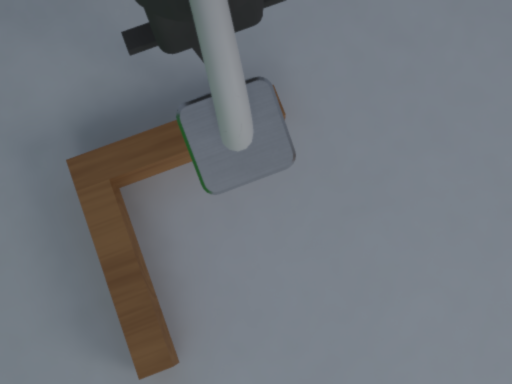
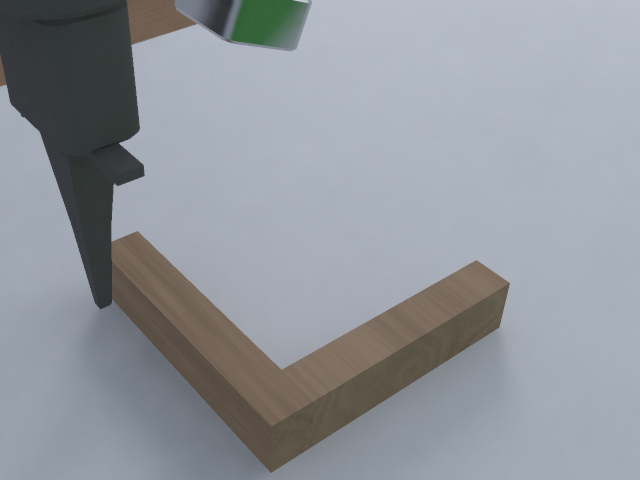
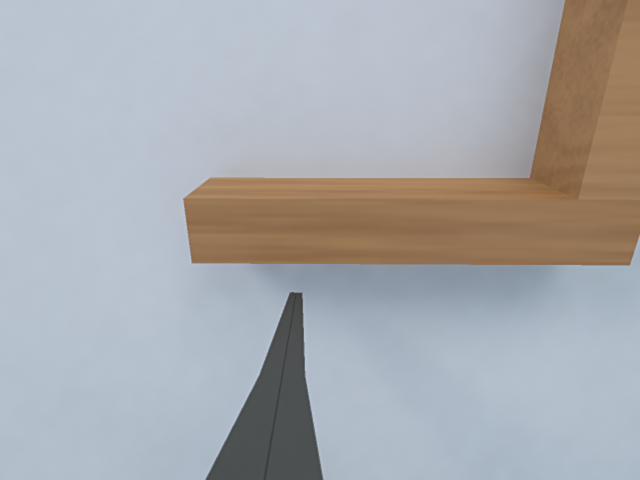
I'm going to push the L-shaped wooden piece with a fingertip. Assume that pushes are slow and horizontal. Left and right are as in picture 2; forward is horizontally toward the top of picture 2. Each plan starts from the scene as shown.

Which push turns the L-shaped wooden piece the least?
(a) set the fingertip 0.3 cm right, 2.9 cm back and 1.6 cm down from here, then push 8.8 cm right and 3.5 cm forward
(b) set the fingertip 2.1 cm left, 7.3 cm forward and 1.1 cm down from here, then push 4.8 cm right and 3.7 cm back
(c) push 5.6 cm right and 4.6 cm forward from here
(b)

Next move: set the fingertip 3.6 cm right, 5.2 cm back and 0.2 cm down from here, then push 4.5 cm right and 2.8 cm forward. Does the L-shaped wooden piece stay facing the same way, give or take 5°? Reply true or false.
true

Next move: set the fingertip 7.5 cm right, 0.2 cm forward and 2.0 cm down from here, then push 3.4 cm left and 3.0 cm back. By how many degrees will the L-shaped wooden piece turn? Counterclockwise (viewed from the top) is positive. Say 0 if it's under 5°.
8

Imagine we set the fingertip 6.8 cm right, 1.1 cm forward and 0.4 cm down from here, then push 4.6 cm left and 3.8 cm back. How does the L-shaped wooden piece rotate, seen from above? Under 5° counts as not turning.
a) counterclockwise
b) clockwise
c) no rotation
a

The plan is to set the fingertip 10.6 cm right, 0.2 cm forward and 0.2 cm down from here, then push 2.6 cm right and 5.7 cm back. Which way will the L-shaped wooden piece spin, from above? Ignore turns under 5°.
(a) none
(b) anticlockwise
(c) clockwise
c

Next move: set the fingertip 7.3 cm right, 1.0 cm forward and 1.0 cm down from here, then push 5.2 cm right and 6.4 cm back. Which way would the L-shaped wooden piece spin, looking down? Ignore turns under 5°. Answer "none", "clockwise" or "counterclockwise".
none
